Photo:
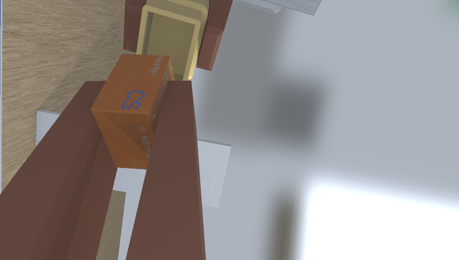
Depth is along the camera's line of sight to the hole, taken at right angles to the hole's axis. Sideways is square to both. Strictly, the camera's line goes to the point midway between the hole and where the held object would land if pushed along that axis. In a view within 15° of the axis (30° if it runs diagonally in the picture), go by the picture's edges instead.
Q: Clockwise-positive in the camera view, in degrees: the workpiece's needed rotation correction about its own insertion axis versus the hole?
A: 16°
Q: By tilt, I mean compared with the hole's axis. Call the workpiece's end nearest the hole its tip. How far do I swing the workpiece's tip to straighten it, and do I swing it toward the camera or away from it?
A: 16°, away from the camera
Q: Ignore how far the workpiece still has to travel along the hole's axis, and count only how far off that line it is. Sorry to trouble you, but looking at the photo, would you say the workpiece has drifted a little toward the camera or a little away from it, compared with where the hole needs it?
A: away
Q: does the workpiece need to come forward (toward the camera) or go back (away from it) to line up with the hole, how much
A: forward, 5.0 mm
